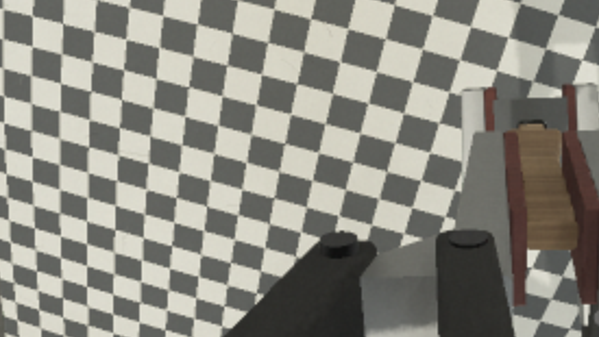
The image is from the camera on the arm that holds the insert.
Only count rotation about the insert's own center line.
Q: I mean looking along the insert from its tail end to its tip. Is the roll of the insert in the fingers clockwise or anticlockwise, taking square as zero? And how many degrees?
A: 0°
